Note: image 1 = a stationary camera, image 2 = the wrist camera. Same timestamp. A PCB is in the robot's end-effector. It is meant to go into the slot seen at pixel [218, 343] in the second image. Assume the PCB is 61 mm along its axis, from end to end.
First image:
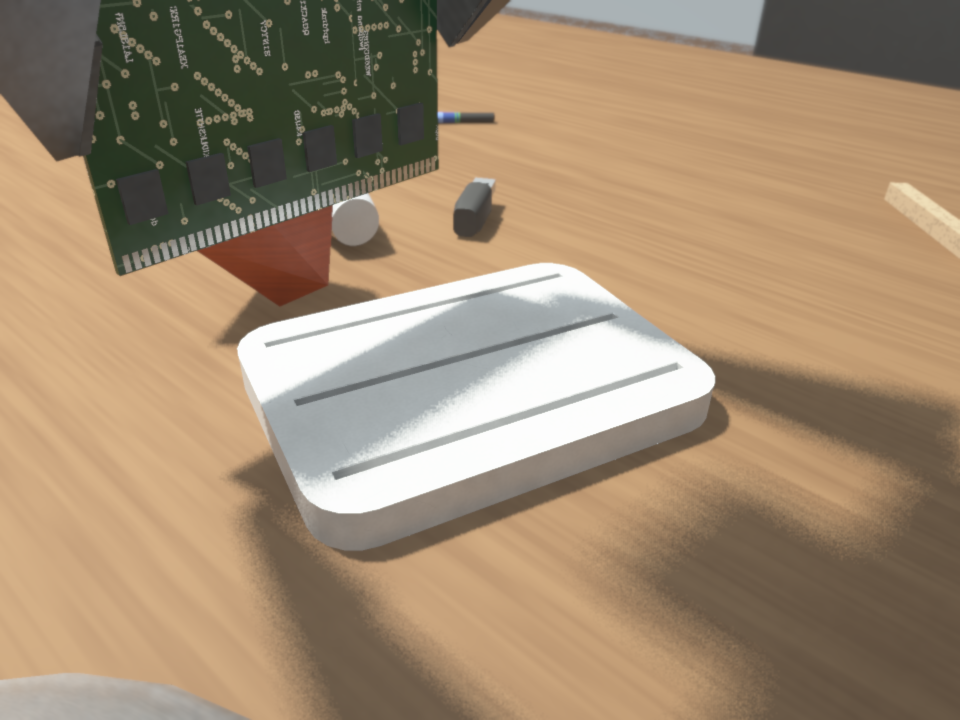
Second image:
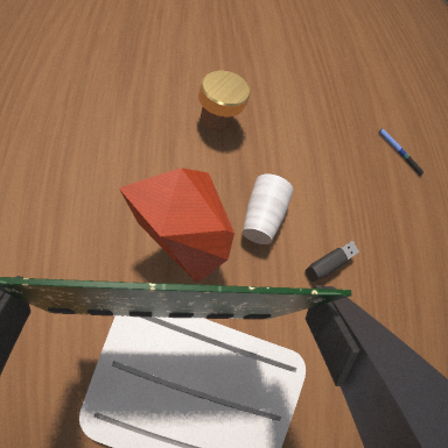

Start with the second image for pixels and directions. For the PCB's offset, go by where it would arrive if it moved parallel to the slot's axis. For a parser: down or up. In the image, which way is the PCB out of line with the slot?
up
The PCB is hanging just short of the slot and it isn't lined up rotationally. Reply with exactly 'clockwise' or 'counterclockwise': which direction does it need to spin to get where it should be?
clockwise
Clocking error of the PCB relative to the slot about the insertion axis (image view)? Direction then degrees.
CCW 19 deg
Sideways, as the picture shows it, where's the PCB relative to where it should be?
Too far left
